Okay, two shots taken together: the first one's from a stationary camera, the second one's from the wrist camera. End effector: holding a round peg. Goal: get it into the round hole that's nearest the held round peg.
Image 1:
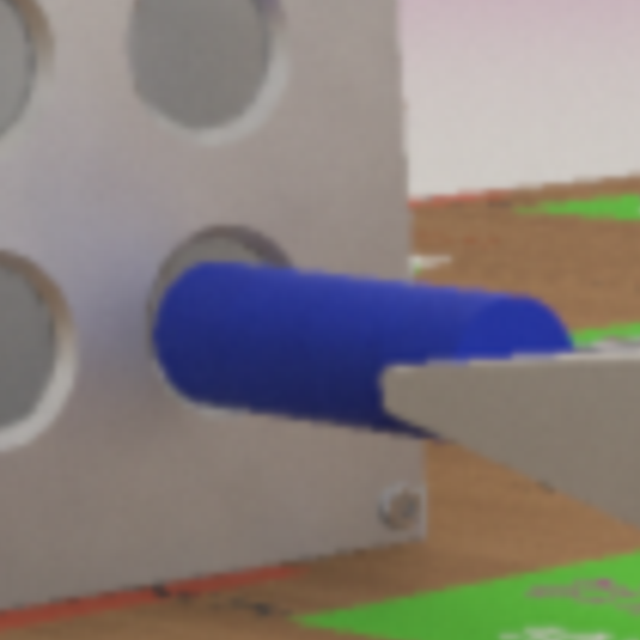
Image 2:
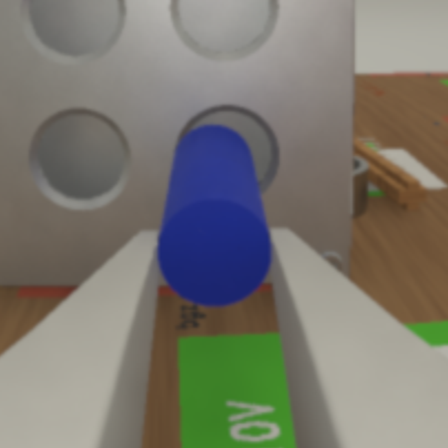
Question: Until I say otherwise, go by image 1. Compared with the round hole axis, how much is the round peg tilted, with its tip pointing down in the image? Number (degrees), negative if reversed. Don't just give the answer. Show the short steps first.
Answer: Tip at (215, 333)
30 mm back along its center line: (353, 352)
If it were straight, that would be at (353, 353)
The difference has a component of 0.8 px up in the image
At about 7.73 px/mm, that's 0.8 / 7.73 = 0.1 mm
Its back end leans asin(0.1 / 30) = 0° that way
Final answer: 0
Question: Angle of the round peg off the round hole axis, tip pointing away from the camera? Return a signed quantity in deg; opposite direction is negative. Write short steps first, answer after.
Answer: Tip at (215, 333)
30 mm back along its center line: (353, 352)
If it were straight, that would be at (353, 353)
The difference has a component of 0.1 px towards the camera
At about 6.28 px/mm, that's 0.1 / 6.28 = 0.0 mm
Its back end leans asin(0.0 / 30) = 0° that way
Final answer: 0
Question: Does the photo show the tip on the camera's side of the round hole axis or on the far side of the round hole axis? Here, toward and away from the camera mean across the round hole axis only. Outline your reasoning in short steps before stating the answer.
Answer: Image 1: tip at (215, 333), round hole at (228, 322)
Image 2: tip at (212, 163), round hole at (227, 157)
Let g be the gap along the axis, d the offset away from image 1's camera, and s the offset downward in image 1
s ≈ 1.8 mm
In image 1 it looks -1.5 mm out along the axis: 0.59 g + 0.81 d = -1.5
In image 2 it looks -3.6 mm across the axis (right is positive): 0.96 d - 0.28 s = -3.6
Solving: g = 1.9 mm, d = -3.2 mm
Final answer: camera's side
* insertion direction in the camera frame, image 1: [-0.76, -0.16, 0.63]
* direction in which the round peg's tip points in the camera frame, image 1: [-0.76, -0.16, 0.64]
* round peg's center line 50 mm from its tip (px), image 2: (214, 229)
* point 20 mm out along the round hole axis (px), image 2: (228, 178)
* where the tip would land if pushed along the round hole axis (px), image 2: (212, 161)
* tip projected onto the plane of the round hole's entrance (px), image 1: (206, 332)
